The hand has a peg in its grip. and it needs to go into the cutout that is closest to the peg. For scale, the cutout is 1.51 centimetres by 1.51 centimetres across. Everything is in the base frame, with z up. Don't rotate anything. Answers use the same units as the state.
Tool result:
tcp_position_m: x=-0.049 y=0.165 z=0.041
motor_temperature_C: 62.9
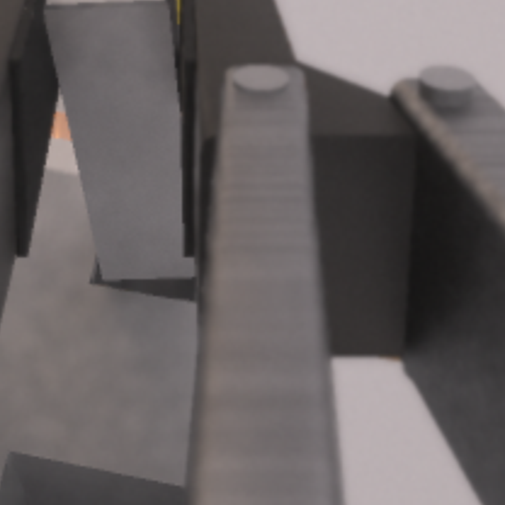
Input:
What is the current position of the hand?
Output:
x=-0.049 y=0.165 z=0.041
